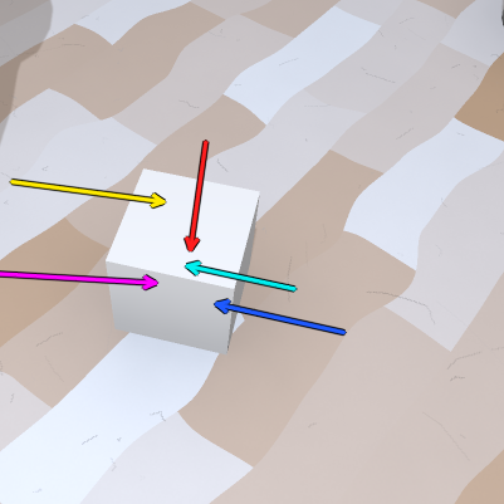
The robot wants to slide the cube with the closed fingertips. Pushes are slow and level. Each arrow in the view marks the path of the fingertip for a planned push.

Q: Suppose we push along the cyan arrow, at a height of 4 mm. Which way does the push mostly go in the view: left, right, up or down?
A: left

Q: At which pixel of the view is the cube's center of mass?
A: (185, 262)

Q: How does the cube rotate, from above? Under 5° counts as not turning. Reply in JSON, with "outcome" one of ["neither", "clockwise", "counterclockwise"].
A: {"outcome": "counterclockwise"}
